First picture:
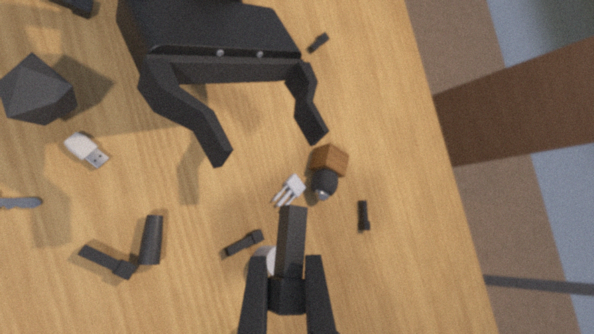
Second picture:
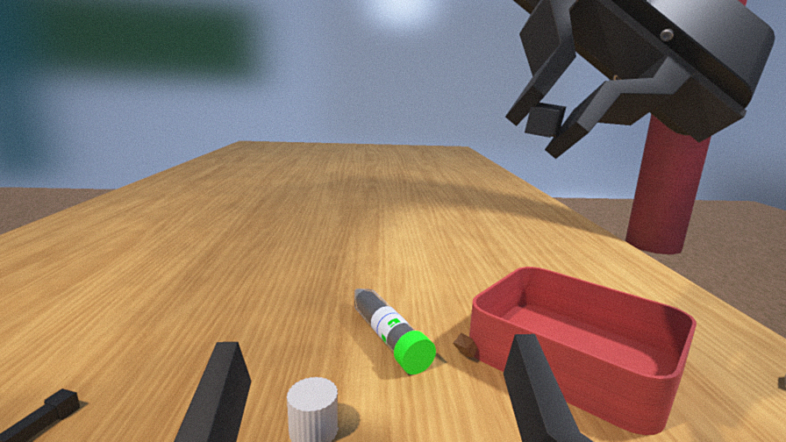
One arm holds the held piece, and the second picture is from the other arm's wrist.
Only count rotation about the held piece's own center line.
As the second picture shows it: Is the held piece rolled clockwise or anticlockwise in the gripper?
Anticlockwise
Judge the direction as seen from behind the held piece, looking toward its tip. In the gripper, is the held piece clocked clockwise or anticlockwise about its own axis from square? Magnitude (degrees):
29° clockwise
